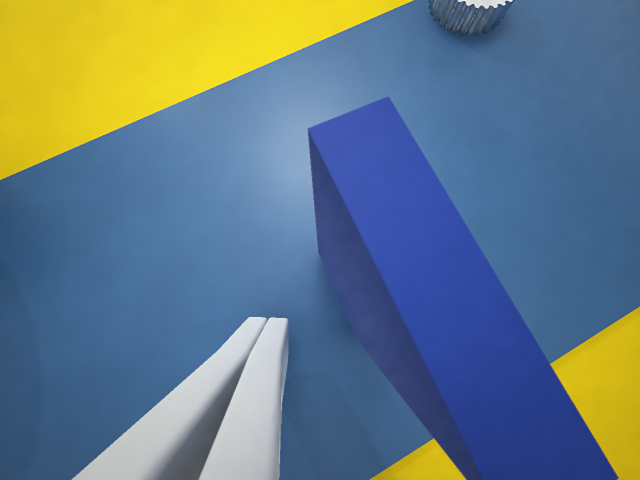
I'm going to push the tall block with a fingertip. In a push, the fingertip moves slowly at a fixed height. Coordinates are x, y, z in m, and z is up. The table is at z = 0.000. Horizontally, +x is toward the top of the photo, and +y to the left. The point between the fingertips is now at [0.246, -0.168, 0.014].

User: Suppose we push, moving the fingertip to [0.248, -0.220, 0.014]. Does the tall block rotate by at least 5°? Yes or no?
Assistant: Yes

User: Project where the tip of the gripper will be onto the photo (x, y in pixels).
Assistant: [376, 334]

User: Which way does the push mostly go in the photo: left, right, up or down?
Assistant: right

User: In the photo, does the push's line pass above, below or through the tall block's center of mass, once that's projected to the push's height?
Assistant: Below it

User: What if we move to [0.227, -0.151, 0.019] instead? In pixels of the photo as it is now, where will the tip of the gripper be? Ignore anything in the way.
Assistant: [224, 386]

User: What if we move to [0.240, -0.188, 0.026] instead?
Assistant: [307, 359]
